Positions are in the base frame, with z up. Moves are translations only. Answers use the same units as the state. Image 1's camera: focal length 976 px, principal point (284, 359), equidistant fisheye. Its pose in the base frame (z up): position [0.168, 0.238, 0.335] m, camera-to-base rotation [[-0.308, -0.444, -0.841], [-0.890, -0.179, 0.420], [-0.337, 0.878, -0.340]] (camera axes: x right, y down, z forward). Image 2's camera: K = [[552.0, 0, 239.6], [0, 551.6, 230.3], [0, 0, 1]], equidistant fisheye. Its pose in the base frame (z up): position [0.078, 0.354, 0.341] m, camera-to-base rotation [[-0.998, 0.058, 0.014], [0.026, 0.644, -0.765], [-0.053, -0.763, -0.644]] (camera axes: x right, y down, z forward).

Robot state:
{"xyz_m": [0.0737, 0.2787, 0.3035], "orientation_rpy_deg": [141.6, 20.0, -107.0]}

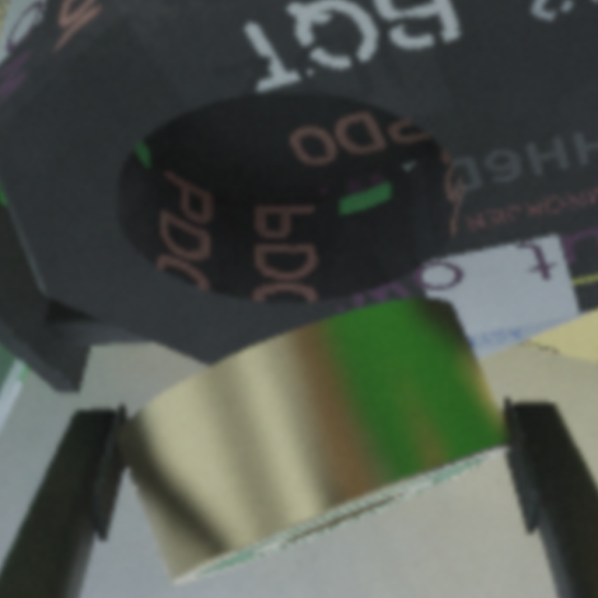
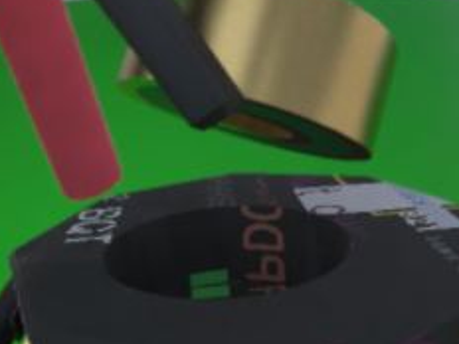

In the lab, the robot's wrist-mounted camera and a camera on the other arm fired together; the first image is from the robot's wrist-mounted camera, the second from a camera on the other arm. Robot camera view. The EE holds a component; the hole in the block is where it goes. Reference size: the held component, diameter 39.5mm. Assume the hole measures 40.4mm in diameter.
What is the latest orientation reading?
[141.6, 20.0, -107.0]
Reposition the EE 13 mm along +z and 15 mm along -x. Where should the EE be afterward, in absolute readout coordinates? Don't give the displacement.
[0.0587, 0.2787, 0.3165]
